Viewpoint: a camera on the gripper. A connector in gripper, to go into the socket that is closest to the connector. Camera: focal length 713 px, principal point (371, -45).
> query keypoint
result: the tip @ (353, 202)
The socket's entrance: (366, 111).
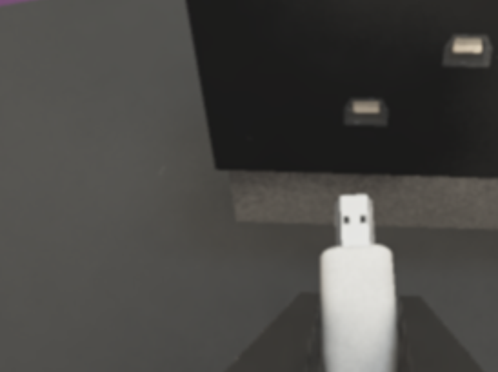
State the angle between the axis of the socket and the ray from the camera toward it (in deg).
50°
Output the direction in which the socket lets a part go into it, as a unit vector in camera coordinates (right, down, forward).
[0.02, -0.61, 0.79]
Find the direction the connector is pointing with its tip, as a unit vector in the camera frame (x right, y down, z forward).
[-0.06, -0.70, 0.71]
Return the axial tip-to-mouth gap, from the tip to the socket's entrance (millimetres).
25.9 mm
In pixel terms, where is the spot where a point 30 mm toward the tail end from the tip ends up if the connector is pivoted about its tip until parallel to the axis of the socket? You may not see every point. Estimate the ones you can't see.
(347, 344)
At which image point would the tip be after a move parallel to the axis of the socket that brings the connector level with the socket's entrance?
(357, 110)
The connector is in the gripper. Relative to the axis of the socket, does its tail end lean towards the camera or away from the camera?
Away
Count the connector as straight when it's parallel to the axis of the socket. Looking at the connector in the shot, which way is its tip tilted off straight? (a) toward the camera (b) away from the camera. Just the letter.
a
